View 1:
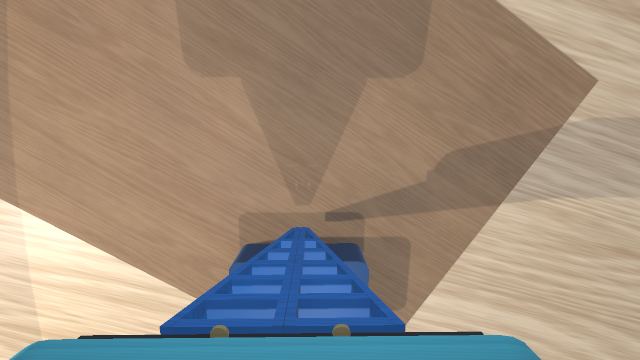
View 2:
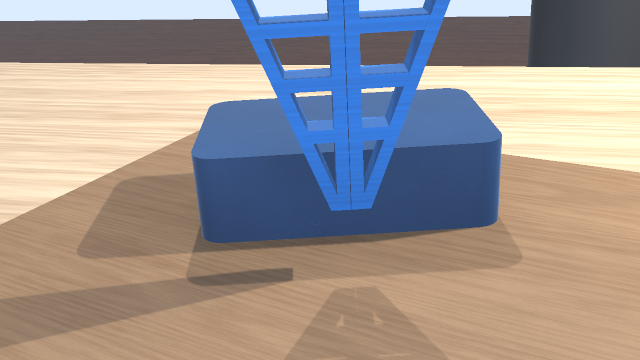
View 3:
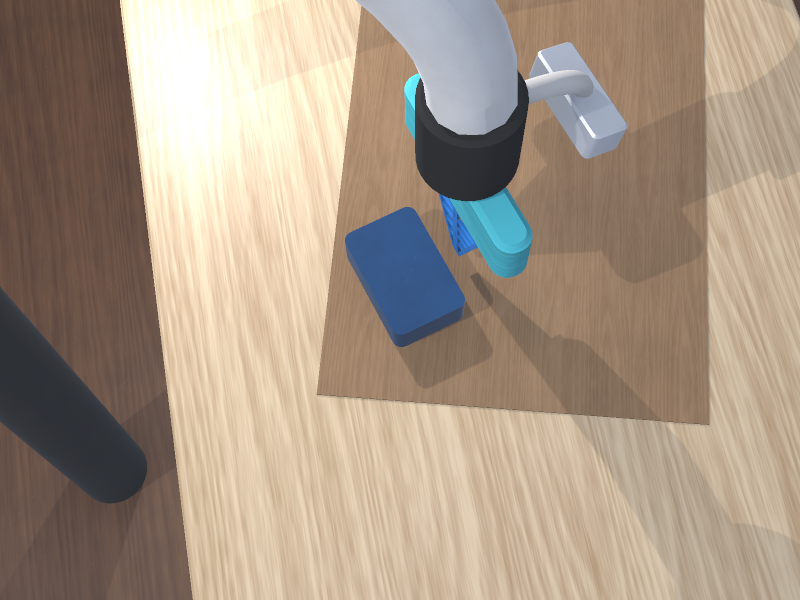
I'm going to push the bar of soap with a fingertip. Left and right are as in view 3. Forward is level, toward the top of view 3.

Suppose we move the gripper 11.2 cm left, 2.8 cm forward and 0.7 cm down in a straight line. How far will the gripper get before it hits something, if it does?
About 1.8 cm
